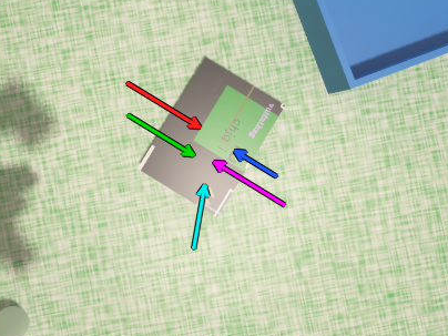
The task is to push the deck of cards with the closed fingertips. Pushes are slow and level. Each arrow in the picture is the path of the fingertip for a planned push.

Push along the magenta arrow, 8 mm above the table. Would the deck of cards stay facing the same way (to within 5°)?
No
